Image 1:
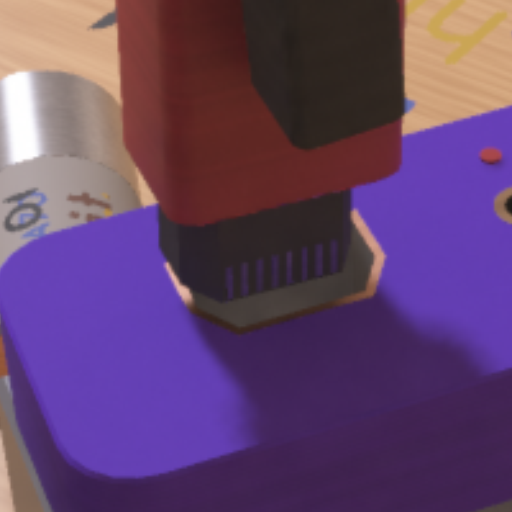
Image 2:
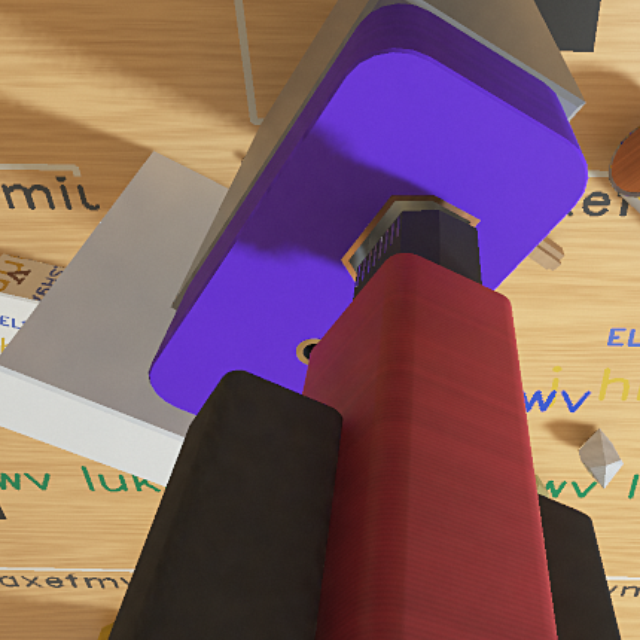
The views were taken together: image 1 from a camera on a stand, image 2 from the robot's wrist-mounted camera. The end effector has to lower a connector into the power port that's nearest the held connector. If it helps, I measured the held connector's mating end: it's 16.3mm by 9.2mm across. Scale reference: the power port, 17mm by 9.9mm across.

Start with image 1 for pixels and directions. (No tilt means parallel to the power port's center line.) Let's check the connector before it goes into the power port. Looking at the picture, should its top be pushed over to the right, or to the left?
Left
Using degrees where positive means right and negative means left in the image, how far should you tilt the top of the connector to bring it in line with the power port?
-3°
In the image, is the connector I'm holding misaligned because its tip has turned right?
No
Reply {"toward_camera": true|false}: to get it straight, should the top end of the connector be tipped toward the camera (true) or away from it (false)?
{"toward_camera": true}
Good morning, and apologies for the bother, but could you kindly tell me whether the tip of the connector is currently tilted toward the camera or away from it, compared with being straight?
Toward
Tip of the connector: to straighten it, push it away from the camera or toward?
Away
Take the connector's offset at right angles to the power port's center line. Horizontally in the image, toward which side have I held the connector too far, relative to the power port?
The left.
